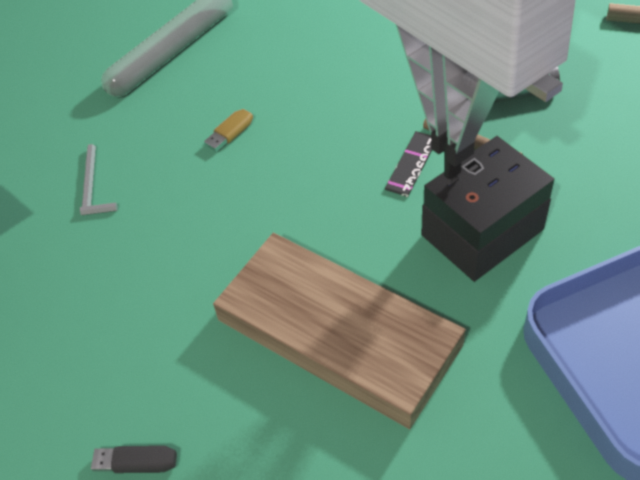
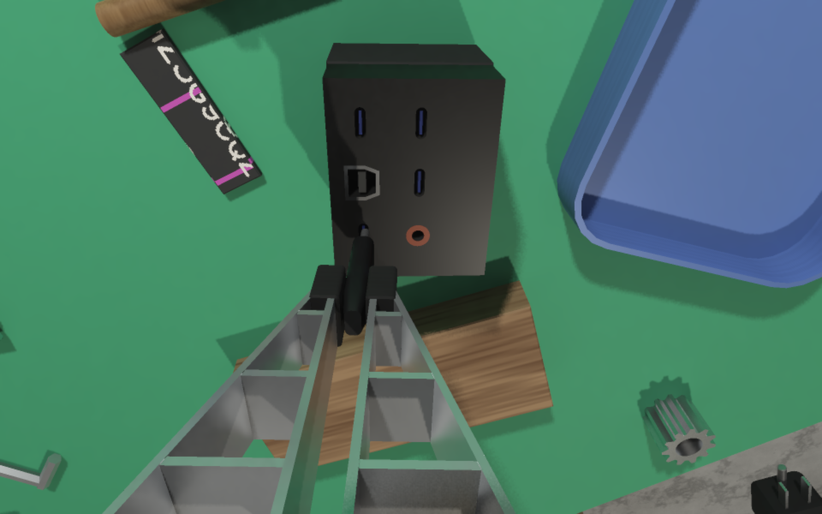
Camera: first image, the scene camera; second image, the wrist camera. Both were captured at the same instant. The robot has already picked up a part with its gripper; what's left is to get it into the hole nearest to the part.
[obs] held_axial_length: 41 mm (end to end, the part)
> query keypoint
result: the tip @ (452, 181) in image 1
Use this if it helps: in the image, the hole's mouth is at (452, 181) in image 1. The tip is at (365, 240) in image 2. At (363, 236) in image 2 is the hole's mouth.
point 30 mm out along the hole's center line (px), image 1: (455, 147)
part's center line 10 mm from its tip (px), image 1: (452, 170)
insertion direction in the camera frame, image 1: [0.08, 0.59, 0.80]
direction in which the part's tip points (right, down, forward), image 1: [0.12, 0.63, 0.77]
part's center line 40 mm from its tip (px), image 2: (353, 321)
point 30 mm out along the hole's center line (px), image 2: (361, 292)
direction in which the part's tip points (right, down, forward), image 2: [0.00, -0.52, 0.85]
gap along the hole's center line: 1.2 mm
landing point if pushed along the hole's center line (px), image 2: (365, 238)
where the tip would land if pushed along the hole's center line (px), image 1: (452, 182)

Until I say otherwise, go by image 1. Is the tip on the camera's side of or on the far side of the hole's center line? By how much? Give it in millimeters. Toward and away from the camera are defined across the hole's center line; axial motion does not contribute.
camera's side, 0.9 mm

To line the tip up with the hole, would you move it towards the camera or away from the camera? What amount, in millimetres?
away, 0.9 mm

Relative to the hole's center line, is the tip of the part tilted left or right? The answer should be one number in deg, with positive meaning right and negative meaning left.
+3

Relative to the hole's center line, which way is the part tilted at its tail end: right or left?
left
